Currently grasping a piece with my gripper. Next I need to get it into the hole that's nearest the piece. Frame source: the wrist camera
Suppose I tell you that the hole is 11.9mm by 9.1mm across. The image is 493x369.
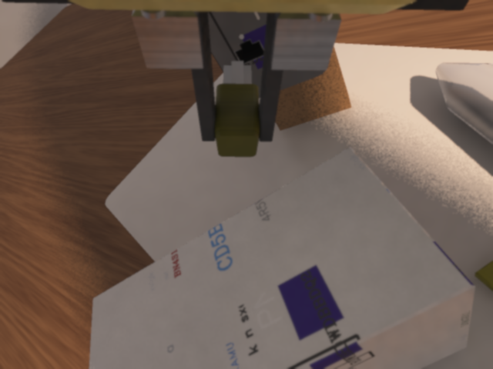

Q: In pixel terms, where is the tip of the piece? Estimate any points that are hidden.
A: (237, 71)
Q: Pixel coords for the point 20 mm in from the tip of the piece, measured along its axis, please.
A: (237, 105)
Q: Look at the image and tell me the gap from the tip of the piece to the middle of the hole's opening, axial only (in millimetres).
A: 10.9
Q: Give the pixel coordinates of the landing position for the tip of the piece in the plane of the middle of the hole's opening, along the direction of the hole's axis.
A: (238, 57)
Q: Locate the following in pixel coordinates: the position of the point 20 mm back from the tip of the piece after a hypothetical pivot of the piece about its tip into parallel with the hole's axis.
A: (234, 100)
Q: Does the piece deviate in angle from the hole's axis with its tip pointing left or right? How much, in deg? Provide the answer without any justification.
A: 4 degrees left
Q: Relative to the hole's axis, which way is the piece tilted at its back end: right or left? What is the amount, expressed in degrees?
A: 4 degrees right
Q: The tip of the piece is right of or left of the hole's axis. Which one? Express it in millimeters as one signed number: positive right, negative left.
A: -4.9
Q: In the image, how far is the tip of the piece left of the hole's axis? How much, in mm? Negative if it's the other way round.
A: 4.9
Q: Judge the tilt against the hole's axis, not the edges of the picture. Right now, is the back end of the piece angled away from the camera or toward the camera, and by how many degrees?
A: Away from the camera, 7 degrees
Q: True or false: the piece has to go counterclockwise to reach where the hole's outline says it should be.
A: True.
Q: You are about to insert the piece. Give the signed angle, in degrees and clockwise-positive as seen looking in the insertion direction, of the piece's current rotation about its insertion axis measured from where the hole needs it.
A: +28°
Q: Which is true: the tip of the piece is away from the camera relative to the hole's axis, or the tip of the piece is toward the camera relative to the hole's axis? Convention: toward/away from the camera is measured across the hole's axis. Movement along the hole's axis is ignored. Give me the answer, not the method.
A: away
